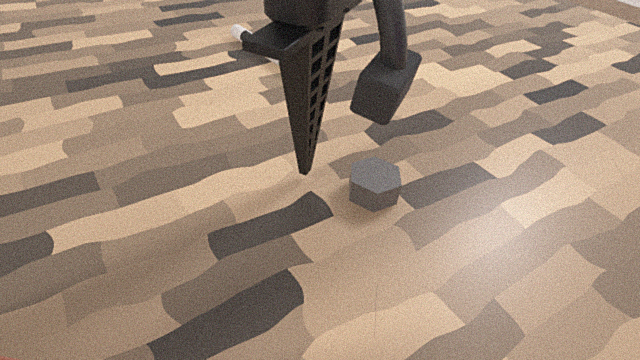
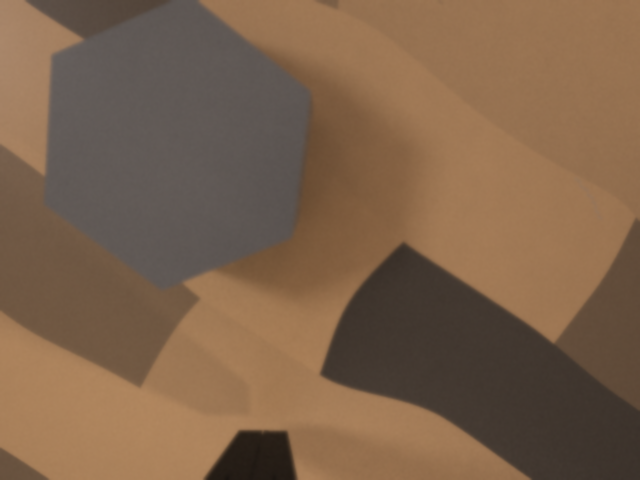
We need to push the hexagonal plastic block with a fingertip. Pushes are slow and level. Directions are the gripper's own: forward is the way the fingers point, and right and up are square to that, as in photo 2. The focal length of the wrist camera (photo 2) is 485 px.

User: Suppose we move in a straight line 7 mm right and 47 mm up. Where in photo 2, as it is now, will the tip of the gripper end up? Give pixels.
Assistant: [303, 183]

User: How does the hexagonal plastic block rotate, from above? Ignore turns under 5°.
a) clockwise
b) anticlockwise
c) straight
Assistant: b

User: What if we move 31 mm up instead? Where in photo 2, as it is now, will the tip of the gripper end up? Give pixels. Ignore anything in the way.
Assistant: [262, 275]

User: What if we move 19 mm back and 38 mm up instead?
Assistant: [242, 254]
